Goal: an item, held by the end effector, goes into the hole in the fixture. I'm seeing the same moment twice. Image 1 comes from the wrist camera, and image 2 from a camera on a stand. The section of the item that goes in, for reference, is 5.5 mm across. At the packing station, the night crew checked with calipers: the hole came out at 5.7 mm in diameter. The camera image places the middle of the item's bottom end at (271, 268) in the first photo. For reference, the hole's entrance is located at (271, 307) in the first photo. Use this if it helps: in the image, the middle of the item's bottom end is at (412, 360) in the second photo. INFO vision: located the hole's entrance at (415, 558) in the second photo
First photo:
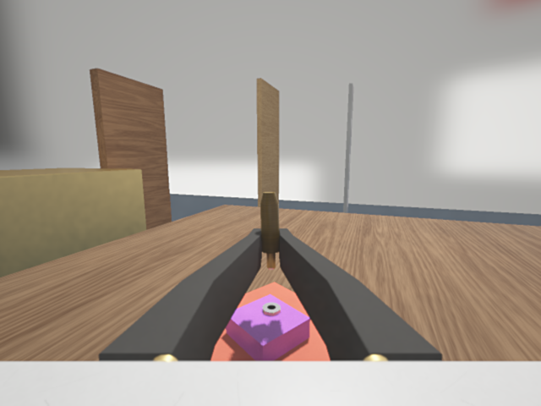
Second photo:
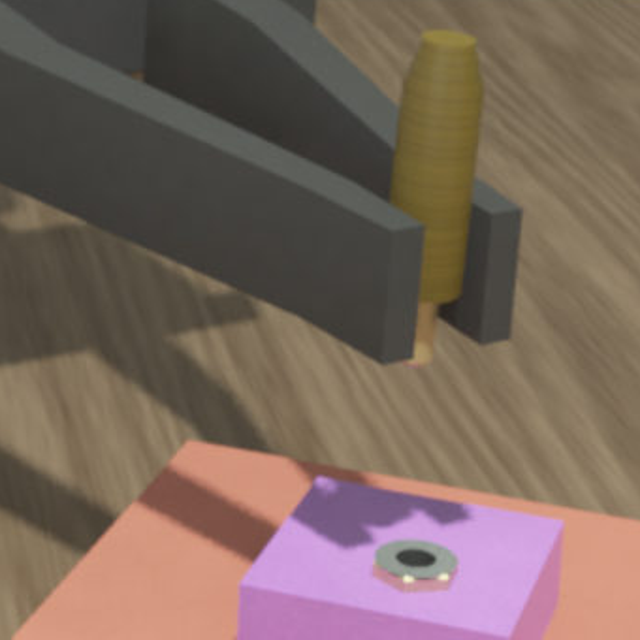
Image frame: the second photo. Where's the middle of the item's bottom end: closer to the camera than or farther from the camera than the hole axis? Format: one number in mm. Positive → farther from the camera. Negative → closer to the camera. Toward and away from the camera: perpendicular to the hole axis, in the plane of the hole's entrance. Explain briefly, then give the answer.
The second photo: leading end at (412, 360), hole at (415, 558)
The first photo: leading end at (271, 268), hole at (271, 307)
Let g be the gap along the axis, d the offset away from the second photo's camera, and s the offset to the right in the second photo
s ≈ -2.0 mm
In the second photo it looks 26.5 mm out along the axis: 0.9 g + 0.45 d = 26.5
In the first photo it looks 22.3 mm out along the axis: 0.85 g - 0.42 d + 0.31 s = 22.3
Solving: g = 28.2 mm, d = 2.5 mm
Answer: +2.5

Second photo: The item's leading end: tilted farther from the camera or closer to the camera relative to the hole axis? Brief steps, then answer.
If it were straight, the item would be seen about 68° from end-on
It's seen about 66° from end-on
Its rear end leans 68 - 66 = 2° closer to the camera, so its leading end points farther from the camera
Answer: farther

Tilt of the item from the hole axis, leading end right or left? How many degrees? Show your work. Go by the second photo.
Leading end at (412, 360)
30 mm back along its center line: (435, 156)
If it were straight, that would be at (423, 153)
The difference has a component of 12.2 px right
At about 7.41 px/mm, that's 12.2 / 7.41 = 1.6 mm
Its rear end leans asin(1.6 / 30) = 3° that way, so its leading end points left
Answer: 3° left
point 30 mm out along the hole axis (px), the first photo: (271, 263)
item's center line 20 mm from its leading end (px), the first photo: (270, 236)
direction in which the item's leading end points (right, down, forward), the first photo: [0.03, 0.99, 0.12]
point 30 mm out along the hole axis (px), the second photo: (427, 357)
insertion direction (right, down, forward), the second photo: [-0.03, 0.98, 0.21]
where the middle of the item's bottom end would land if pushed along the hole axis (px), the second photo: (402, 548)
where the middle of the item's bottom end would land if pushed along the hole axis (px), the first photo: (271, 310)

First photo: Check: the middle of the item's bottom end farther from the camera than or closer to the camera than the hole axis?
closer

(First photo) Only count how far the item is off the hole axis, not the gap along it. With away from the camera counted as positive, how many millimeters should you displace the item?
3.5 mm

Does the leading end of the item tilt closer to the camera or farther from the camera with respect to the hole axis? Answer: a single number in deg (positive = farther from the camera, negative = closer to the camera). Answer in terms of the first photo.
-3

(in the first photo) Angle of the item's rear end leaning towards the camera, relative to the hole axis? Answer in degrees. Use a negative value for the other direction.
-3
